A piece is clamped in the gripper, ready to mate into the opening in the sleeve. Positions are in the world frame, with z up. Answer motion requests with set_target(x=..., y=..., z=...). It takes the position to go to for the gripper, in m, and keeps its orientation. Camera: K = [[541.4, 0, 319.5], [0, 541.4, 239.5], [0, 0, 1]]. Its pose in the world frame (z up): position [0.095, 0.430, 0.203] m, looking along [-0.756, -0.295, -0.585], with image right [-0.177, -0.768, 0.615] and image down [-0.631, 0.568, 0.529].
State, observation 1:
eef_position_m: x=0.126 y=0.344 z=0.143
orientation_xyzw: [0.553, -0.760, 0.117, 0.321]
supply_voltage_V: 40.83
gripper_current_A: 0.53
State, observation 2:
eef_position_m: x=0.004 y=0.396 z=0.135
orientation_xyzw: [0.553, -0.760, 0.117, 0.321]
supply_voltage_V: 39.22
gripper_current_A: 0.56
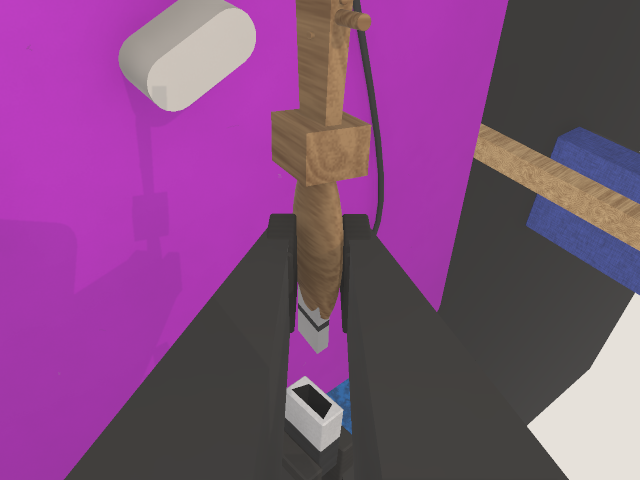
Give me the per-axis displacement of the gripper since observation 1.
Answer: x=-0.122 y=0.052 z=-0.008
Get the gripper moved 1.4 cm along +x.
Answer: set_target(x=0.018, y=0.396, z=0.135)
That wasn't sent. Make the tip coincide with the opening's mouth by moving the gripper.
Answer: set_target(x=-0.013, y=0.403, z=0.138)
